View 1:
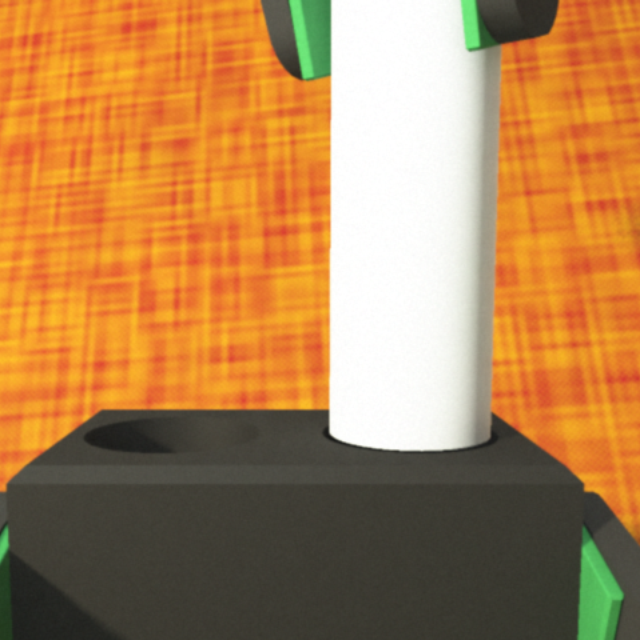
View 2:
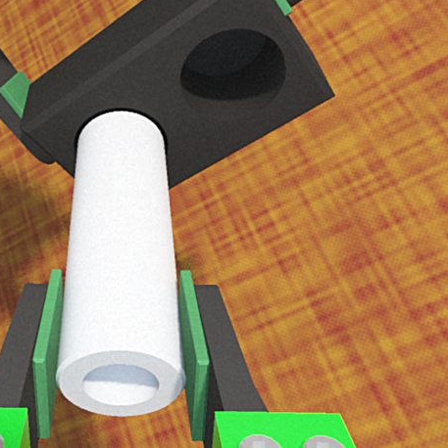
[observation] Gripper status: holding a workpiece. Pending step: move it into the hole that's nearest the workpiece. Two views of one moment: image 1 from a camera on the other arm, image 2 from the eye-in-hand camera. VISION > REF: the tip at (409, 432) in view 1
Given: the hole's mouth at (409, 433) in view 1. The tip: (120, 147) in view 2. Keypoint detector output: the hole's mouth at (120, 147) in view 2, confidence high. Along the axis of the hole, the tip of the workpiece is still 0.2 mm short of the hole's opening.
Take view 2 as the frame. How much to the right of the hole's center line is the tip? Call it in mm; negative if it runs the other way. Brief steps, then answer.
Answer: Tip at (120, 147), hole at (120, 147)
Gap along the axis ≈ 0.2 mm
Pushed straight in, it lands at (120, 147)
Its miss has a component of 0.0 px left
Scale that way ≈ 3.39 px/mm
Offset = 0.0 / 3.39 = 0.0 mm
Answer: 0.0
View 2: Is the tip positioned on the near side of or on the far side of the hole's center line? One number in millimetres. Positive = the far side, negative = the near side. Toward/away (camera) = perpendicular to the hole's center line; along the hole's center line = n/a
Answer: 0.0
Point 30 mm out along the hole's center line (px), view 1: (412, 244)
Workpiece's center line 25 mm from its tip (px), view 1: (411, 275)
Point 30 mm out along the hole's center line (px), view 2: (120, 217)
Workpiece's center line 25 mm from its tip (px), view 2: (120, 204)
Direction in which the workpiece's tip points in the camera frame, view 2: [0.03, -0.65, 0.76]
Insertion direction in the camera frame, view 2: [0.03, -0.65, 0.76]
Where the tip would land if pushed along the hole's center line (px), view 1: (409, 433)
